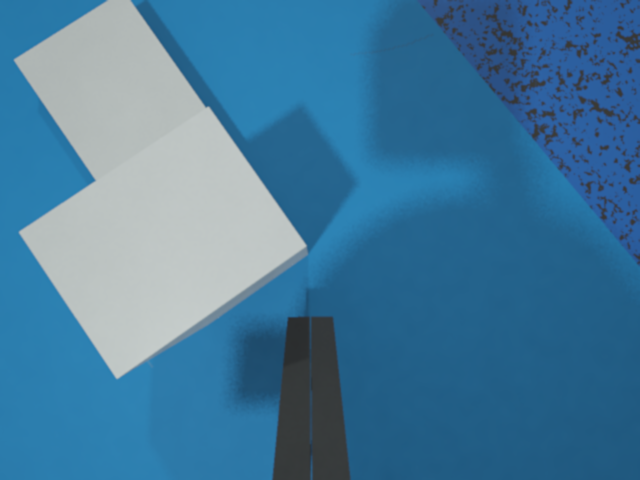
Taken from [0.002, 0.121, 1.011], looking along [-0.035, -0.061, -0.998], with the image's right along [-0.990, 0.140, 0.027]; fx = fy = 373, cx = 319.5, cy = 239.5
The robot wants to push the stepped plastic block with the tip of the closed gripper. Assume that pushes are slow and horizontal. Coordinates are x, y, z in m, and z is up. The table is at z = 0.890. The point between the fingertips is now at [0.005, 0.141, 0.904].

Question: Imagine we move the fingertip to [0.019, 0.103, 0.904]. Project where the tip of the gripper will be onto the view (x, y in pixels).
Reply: [245, 210]

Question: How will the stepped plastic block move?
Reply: It slides, and turns counterclockwise by about 15° (seen from above).
